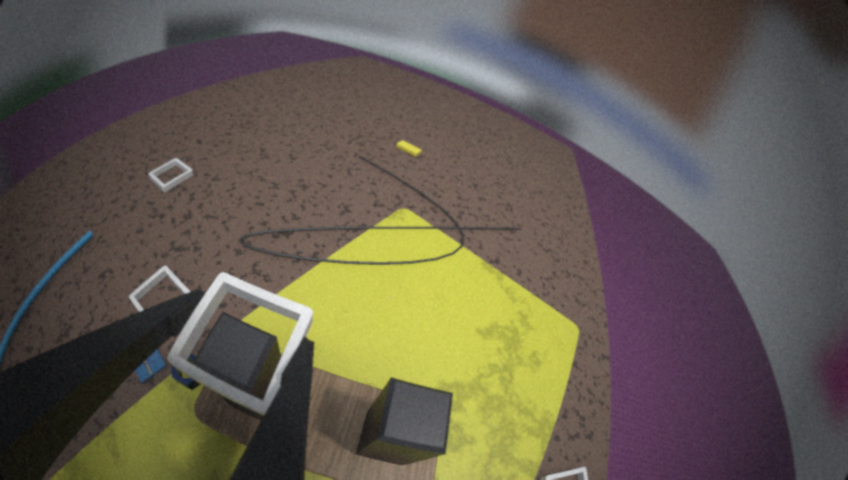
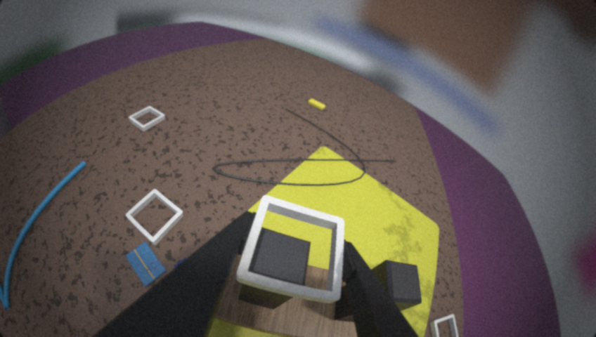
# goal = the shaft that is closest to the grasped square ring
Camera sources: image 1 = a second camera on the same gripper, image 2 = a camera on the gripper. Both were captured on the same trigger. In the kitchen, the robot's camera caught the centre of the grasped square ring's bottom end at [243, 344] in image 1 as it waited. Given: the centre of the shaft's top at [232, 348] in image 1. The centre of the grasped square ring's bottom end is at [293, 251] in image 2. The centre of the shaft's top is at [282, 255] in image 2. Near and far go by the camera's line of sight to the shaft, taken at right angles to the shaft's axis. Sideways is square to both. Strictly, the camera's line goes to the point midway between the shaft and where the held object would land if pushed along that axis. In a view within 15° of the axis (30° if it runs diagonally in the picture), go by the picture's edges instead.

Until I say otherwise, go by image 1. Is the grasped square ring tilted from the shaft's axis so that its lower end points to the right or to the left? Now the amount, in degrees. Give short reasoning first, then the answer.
Lower end at [243, 344]
10 mm back along its center line: [236, 330]
If it were straight, that would be at [237, 330]
The difference has a component of 1.3 px to the left
At about 3.06 px/mm, that's 1.3 / 3.06 = 0.4 mm
Its upper end leans asin(0.4 / 10) = 2° that way, so its lower end points to the right
Answer: 2 degrees right

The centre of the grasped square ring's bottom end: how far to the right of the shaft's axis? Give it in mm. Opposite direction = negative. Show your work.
Lower end at [243, 344], shaft at [232, 348]
Gap along the axis ≈ 2.8 mm
Pushed straight on, it lands at [244, 347]
Its miss has a component of 10.7 px to the right
Scale that way ≈ 2.74 px/mm
Offset = 10.7 / 2.74 = 3.9 mm
Answer: 3.9
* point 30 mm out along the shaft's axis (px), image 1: [210, 299]
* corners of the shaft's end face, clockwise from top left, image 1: [223, 314], [269, 336], [246, 385], [196, 359]
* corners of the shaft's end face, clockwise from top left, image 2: [265, 229], [308, 242], [302, 283], [253, 270]
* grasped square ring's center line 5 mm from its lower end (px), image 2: [297, 246]
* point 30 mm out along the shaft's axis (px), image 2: [307, 218]
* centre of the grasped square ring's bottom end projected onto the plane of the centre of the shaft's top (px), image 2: [292, 254]
